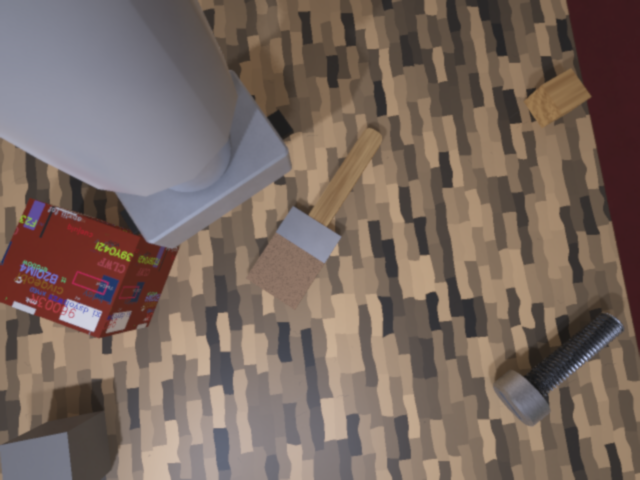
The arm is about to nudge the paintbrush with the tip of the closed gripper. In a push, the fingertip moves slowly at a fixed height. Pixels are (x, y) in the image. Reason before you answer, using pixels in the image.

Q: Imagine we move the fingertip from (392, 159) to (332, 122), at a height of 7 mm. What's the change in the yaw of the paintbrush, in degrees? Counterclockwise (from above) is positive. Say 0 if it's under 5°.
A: Center of mass: (314, 227)
Looking along the push, its line passes 86 mm right of the center of mass.
Pushing on the right turns it counterclockwise.
Answer: 27
